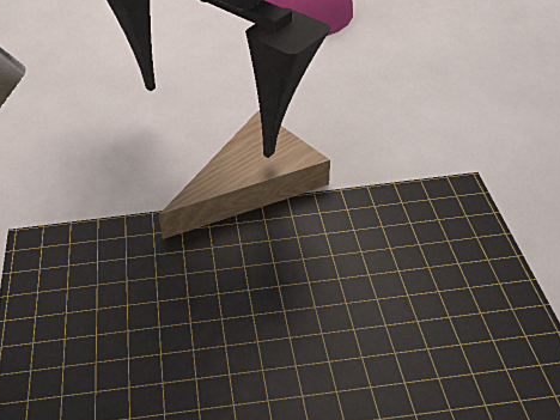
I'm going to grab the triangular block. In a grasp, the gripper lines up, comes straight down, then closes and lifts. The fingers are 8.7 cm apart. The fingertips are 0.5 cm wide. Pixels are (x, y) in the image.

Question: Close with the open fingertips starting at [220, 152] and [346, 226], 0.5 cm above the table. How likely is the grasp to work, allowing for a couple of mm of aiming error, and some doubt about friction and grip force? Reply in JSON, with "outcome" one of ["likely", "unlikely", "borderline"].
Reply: {"outcome": "likely"}
